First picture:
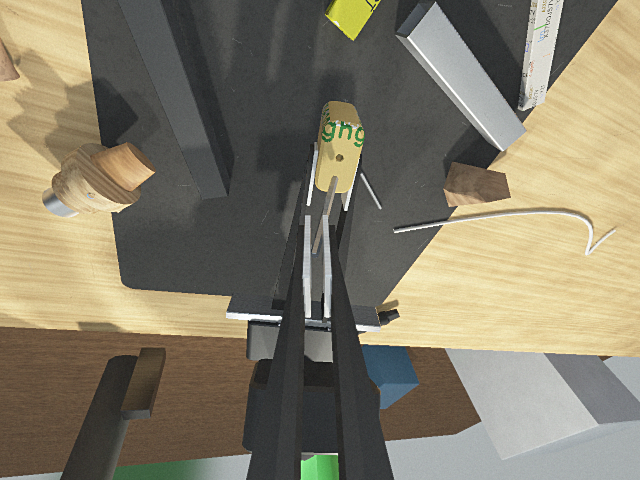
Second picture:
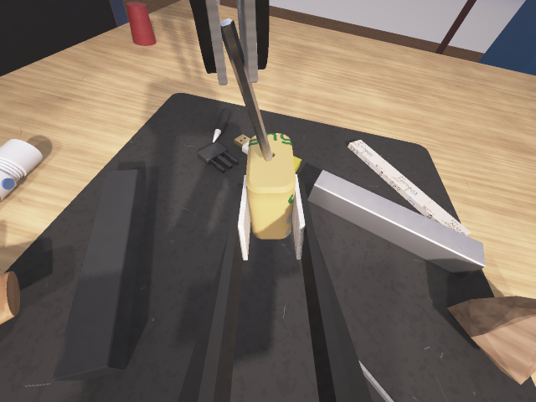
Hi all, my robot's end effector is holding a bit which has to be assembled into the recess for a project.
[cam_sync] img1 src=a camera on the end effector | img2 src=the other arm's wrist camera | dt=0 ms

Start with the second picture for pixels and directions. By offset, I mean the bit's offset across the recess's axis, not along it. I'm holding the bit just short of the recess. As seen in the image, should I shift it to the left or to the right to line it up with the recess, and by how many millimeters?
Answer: To the right, 0.7 mm

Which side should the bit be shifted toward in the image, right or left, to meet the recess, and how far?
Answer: Right, 0.7 mm

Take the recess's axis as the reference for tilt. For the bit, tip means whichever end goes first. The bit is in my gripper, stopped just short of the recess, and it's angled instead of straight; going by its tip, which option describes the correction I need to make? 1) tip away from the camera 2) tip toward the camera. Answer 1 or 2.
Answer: 2

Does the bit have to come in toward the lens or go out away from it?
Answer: out

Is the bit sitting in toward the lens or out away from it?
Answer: in

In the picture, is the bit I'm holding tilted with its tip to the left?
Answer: No

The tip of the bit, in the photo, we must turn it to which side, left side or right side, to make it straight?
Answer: left

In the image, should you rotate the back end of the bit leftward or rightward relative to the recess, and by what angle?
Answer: Rightward, 9.9°
